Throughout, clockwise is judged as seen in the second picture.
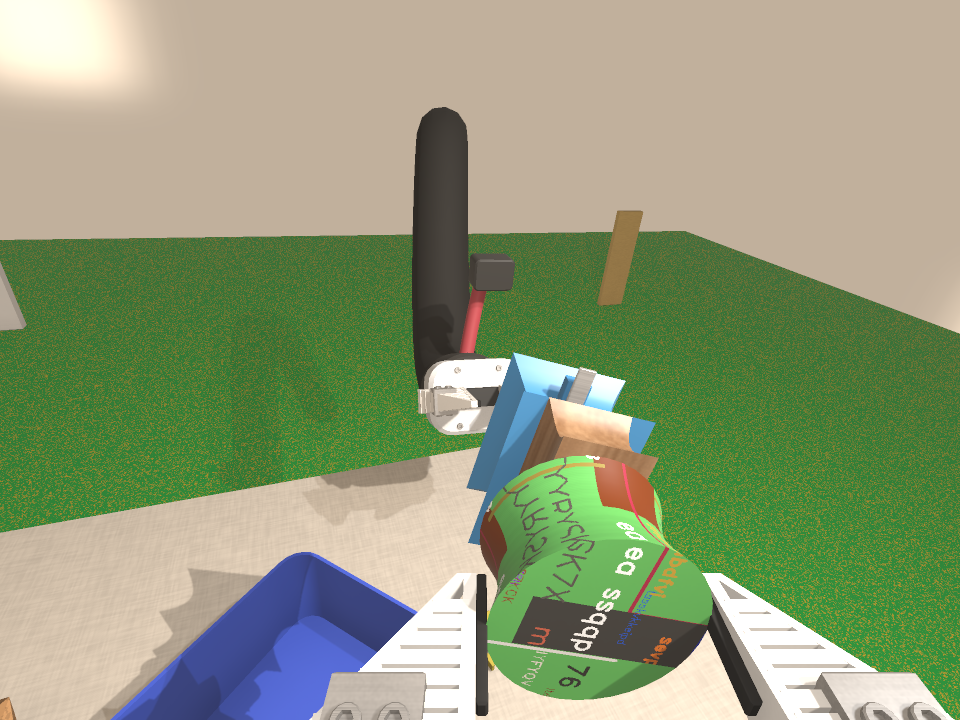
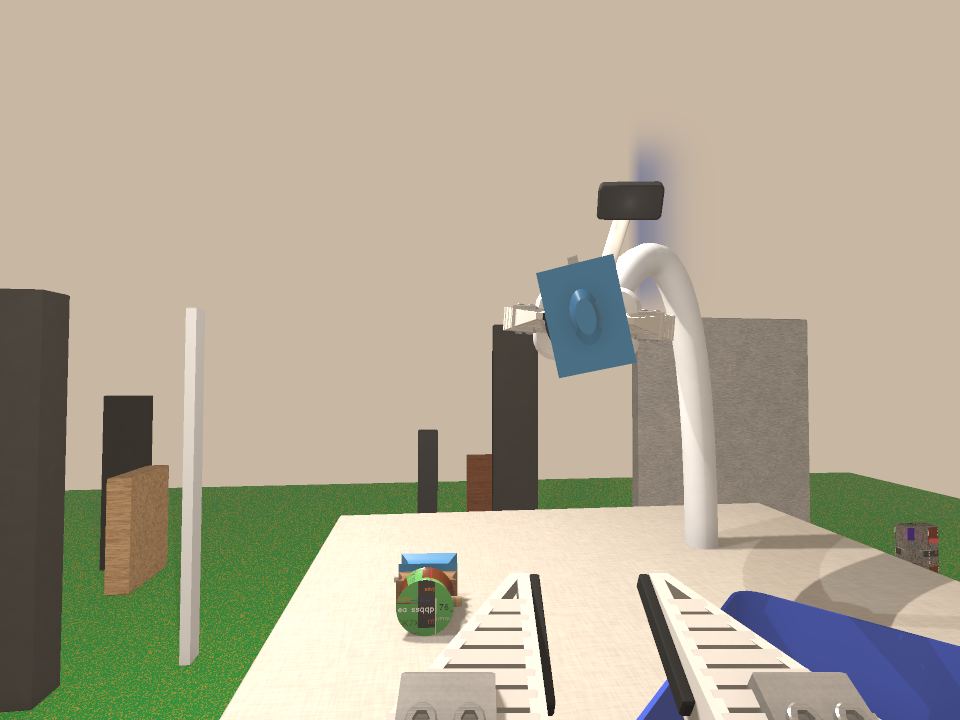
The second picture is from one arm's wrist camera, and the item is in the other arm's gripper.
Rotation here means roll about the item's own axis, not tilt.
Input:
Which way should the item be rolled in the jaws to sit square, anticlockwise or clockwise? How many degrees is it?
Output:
16.3° clockwise
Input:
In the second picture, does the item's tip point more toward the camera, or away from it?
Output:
Toward
